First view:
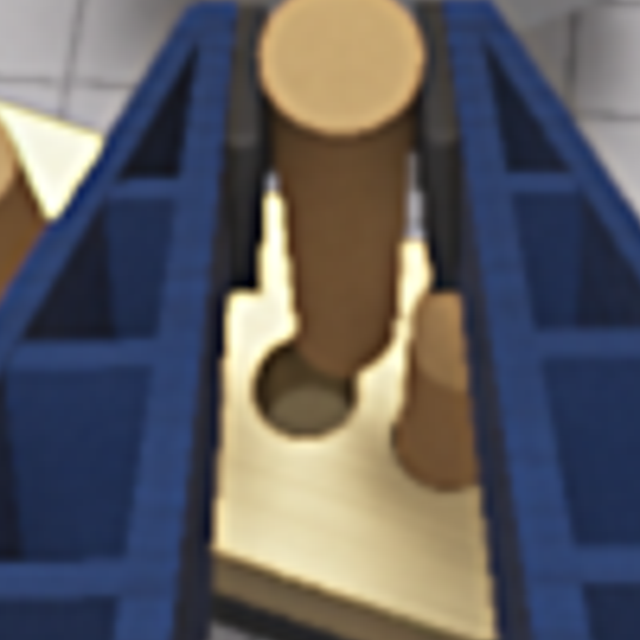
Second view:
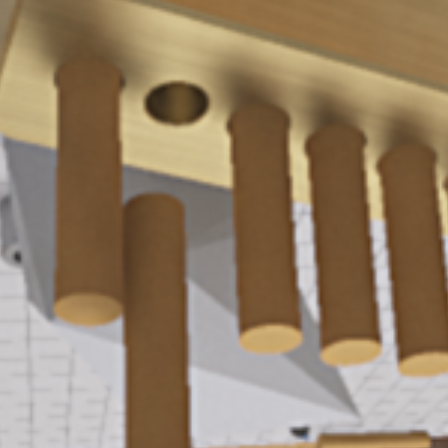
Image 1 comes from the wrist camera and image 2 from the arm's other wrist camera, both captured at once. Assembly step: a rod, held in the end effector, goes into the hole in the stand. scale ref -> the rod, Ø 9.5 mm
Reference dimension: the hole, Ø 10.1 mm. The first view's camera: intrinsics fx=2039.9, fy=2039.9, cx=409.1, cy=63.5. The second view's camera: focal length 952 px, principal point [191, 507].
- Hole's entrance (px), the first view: [305, 386]
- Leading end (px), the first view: [346, 322]
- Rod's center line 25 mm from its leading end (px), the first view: [344, 233]
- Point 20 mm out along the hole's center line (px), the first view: [300, 330]
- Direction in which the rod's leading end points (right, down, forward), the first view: [-0.02, 0.38, 0.92]
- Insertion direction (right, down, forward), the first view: [-0.02, 0.38, 0.92]
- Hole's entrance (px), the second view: [176, 105]
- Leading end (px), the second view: [153, 211]
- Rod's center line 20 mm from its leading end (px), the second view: [156, 332]
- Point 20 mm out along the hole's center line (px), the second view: [180, 218]
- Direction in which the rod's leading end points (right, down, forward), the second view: [-0.03, -0.96, 0.28]
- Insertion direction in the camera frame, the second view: [-0.03, -0.96, 0.28]
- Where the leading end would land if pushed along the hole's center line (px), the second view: [151, 110]
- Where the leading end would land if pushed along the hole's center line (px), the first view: [347, 373]

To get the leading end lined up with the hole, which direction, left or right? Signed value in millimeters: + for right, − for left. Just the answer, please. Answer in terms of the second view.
3.9

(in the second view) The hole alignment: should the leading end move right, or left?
Right

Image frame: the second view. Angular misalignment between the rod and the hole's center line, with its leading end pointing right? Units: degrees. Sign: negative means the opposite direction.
0
